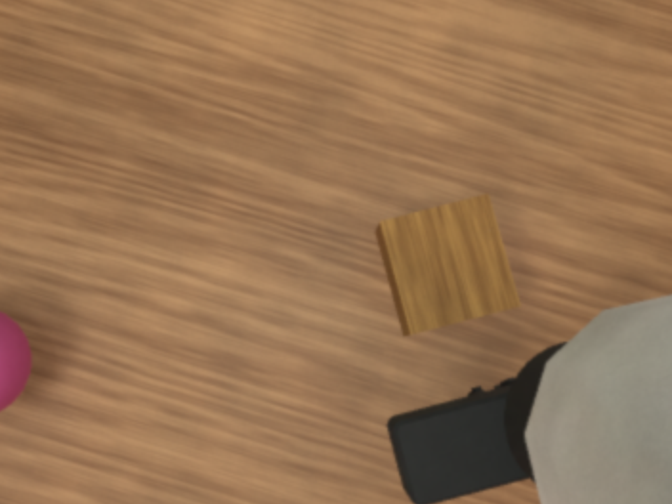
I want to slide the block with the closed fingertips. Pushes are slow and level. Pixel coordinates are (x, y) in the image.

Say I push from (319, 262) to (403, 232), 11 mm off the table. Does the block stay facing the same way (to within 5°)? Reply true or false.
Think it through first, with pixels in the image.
In the image, it goes mostly right.
The center of mass is at (444, 267).
The push's line passes above the center of mass.
Pushing right, above the center of mass, turns it clockwise.
Answer: false
